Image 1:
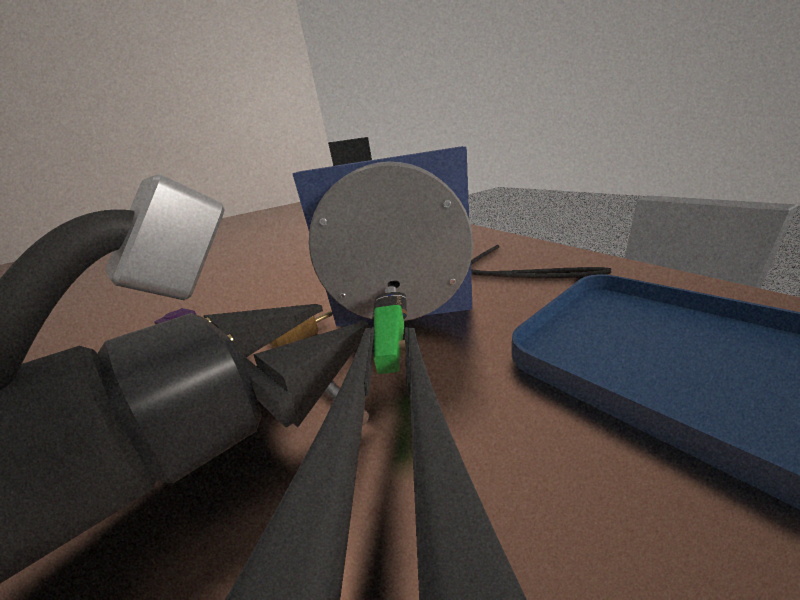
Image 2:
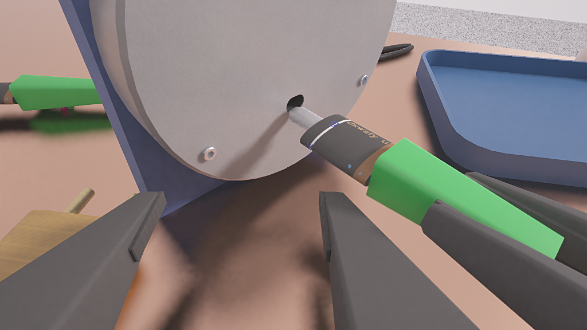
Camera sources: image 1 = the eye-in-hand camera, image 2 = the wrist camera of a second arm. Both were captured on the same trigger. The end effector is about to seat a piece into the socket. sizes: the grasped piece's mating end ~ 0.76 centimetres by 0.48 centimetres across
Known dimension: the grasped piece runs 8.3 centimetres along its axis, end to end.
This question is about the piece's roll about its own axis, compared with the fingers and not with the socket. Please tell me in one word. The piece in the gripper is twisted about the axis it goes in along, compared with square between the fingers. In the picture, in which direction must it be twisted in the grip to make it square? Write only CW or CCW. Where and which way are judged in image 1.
CW
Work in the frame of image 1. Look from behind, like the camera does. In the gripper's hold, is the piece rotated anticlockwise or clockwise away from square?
It's rotated anticlockwise by 9 degrees.
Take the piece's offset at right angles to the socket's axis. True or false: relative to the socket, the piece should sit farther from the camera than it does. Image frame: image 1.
False
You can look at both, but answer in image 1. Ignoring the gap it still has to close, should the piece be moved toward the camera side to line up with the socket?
Yes
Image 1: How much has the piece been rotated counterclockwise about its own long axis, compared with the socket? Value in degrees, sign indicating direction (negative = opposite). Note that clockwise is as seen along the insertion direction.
1
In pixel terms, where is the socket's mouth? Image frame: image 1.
(393, 284)
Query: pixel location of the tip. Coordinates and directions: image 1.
(390, 288)
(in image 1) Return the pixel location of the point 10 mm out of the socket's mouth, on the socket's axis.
(393, 290)
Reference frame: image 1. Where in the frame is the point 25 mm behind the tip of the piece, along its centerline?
(390, 305)
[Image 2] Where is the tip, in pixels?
(293, 111)
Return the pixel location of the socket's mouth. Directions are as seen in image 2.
(295, 103)
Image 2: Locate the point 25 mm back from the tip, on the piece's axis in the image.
(345, 142)
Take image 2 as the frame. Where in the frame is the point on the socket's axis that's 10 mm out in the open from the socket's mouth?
(314, 114)
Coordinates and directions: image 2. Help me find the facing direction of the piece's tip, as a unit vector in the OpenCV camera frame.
[-0.68, -0.50, 0.54]
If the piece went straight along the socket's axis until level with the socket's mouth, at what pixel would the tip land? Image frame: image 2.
(290, 110)
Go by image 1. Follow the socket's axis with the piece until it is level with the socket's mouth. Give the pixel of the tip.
(390, 287)
